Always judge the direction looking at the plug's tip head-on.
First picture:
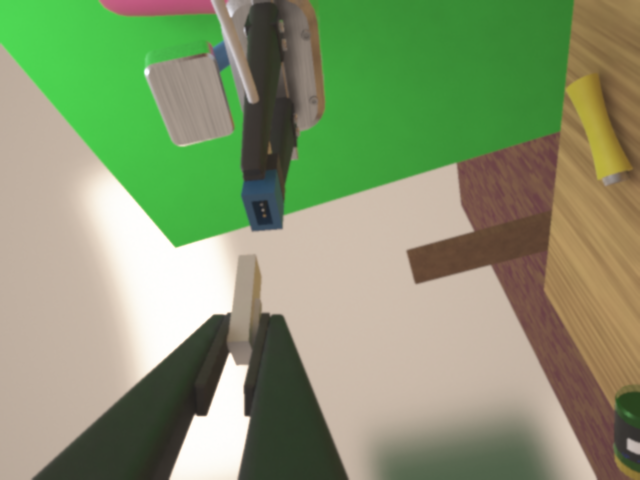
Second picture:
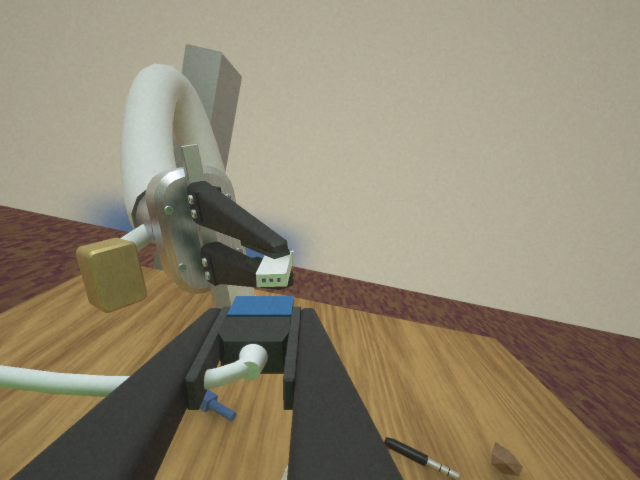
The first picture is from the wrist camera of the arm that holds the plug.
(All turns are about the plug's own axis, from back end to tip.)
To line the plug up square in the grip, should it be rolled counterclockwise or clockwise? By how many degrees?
counterclockwise, 5.6°
